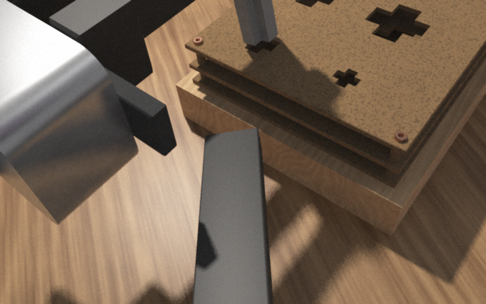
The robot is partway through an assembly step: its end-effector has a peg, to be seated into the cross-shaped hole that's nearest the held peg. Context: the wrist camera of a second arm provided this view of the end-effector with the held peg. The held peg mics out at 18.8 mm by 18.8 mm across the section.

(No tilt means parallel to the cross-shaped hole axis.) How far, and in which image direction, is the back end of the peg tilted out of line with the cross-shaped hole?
8° to the left
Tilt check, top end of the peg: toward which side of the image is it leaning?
Left
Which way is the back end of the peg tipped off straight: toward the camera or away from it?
The back end is tipped away from the camera.
